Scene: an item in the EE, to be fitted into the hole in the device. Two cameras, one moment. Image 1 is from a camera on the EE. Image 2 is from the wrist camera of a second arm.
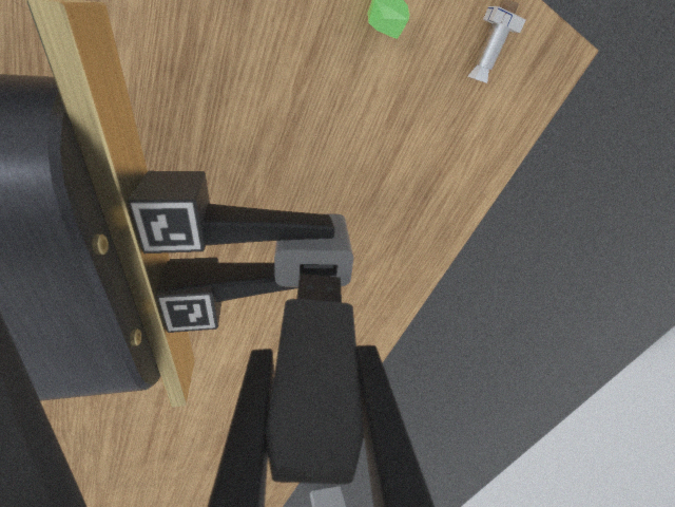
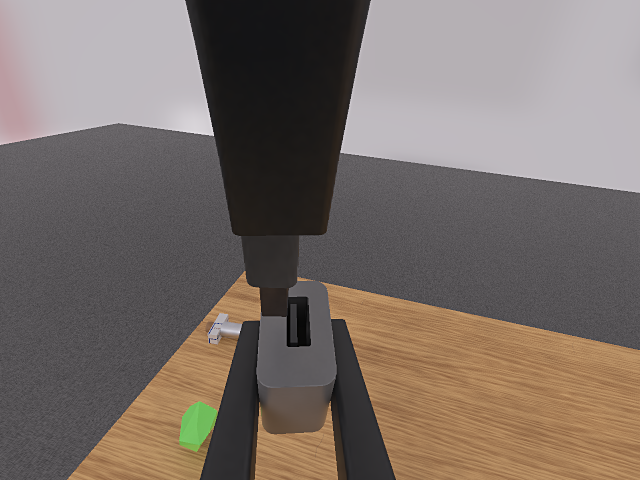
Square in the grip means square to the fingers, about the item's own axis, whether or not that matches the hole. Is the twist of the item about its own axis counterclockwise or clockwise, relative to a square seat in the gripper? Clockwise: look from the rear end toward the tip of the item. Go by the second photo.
clockwise
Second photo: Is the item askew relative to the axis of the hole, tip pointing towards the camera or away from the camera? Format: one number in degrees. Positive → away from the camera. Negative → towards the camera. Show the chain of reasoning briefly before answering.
If it were straight, the item would be seen about 40° from end-on
It's seen about 36° from end-on
Its rear end leans 40 - 36 = 4° towards the camera, so its tip points away from the camera
So: 4
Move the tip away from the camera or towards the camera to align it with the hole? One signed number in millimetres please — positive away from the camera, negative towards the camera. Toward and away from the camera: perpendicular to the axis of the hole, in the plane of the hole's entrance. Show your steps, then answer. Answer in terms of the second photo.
The second photo: tip at (276, 289), hole at (298, 320)
The first photo: tip at (319, 281), hole at (318, 270)
Let g be the gap along the axis, d the offset away from the second photo's camera, and s the offset to the right in the second photo
s ≈ -4.3 mm
In the second photo it looks 5.4 mm out along the axis: 0.57 g + 0.82 d + 0.04 s = 5.4
In the first photo it looks 0.1 mm across the axis (right is positive): 0.99 d - 0.12 s = 0.1
Solving: g = 10.4 mm, d = -0.4 mm
So: 0.4
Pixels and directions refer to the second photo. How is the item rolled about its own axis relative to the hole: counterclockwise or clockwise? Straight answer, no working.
clockwise
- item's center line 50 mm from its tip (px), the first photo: (313, 465)
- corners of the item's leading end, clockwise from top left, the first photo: (299, 273), (340, 276), (338, 288), (298, 285)
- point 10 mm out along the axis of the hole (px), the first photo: (319, 290)
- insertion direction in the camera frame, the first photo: [-0.09, -0.58, 0.81]
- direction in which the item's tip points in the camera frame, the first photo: [-0.02, -0.58, 0.82]
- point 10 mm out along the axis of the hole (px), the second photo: (299, 289)
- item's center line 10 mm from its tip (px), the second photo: (276, 253)
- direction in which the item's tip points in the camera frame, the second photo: [-0.08, 0.70, 0.71]
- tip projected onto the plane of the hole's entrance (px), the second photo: (277, 321)
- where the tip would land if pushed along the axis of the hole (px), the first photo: (318, 259)
